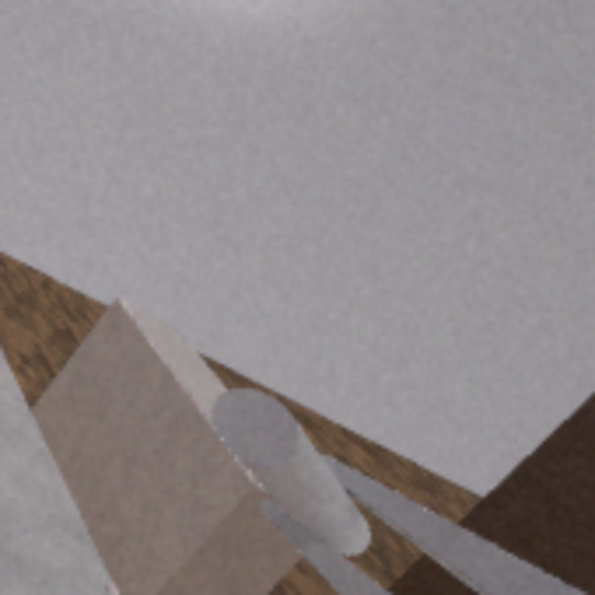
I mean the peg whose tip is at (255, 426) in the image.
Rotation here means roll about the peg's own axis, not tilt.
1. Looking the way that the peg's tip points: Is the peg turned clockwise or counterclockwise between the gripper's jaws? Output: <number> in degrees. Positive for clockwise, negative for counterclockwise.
-4.6
